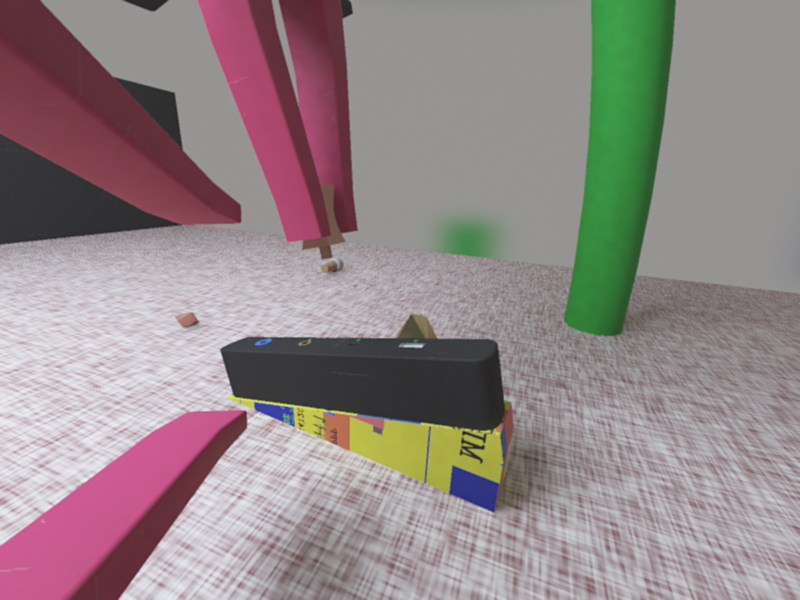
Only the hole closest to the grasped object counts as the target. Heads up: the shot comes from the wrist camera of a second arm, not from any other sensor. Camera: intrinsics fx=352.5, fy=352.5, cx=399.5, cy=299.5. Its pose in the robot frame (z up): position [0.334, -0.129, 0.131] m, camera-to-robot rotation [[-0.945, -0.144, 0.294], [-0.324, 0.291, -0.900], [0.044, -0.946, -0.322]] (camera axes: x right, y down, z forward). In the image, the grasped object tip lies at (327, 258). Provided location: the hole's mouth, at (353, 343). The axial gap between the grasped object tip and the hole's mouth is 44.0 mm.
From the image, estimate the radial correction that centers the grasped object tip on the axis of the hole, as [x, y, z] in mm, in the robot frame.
[-5.1, 0.7, 1.2]
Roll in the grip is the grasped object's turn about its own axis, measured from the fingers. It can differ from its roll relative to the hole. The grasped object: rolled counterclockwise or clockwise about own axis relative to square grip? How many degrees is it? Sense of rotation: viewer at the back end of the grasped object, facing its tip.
Unclear from this view: somewhere between 11.0° clockwise and 29.0° counterclockwise. I'd look again from closer, or from another side.
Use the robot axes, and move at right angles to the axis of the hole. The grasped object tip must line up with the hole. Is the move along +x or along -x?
-x
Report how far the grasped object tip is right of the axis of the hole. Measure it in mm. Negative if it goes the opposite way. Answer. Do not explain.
-4
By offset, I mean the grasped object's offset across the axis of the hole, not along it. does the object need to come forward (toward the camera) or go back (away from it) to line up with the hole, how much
forward, 3 mm
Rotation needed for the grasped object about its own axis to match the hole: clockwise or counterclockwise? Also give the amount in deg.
Can't tell exactly from this view: probably between 12.0° clockwise and 28.0° counterclockwise. I'd look again from closer, or from another side.
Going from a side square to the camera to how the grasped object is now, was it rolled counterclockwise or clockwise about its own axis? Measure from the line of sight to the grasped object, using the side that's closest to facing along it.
clockwise
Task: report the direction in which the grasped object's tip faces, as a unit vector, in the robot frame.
[-0.24, 0.05, -0.97]
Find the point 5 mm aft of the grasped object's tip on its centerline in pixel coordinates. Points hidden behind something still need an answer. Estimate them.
(325, 248)
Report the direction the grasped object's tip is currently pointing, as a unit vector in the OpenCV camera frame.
[0.17, 0.97, 0.20]
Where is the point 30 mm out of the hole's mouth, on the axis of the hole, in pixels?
(341, 286)
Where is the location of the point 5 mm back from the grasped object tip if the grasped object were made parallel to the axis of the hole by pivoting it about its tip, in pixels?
(325, 248)
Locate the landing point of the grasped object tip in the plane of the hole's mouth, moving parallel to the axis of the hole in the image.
(345, 343)
